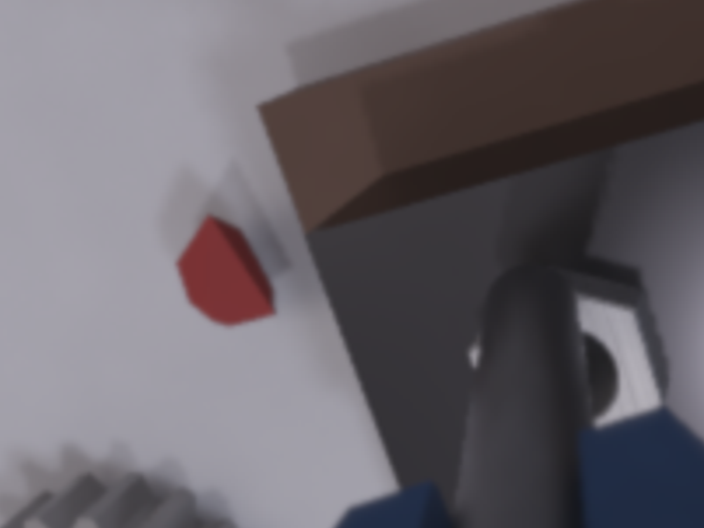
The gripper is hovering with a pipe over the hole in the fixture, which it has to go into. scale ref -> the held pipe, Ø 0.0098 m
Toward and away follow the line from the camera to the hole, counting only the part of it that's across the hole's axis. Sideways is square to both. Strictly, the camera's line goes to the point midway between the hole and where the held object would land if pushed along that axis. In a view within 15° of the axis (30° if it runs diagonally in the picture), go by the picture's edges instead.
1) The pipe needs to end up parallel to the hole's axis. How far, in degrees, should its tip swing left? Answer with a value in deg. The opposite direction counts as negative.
-7
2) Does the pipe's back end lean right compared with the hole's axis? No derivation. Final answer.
Yes
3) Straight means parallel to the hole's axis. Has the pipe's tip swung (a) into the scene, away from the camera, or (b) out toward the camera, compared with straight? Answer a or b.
a
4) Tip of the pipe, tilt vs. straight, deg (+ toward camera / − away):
-8°
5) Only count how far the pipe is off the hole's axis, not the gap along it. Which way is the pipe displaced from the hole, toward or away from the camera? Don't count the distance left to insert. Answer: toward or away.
toward
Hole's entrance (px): [565, 378]
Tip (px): [531, 309]
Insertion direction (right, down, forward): [0.16, -0.33, 0.93]
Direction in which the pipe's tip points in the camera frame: [-0.01, -0.27, 0.96]
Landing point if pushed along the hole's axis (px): [534, 303]
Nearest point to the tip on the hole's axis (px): [562, 385]
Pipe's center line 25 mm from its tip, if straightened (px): [481, 397]
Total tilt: 11°
